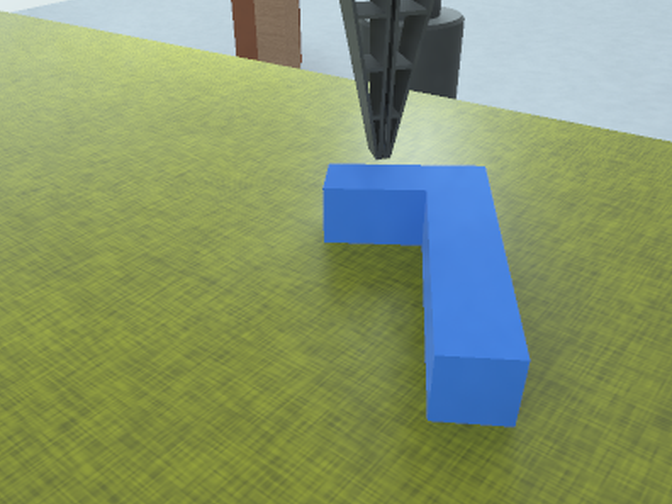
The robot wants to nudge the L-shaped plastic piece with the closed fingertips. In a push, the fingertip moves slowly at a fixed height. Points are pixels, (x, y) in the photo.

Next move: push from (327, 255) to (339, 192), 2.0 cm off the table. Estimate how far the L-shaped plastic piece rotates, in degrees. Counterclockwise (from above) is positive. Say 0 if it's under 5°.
-11
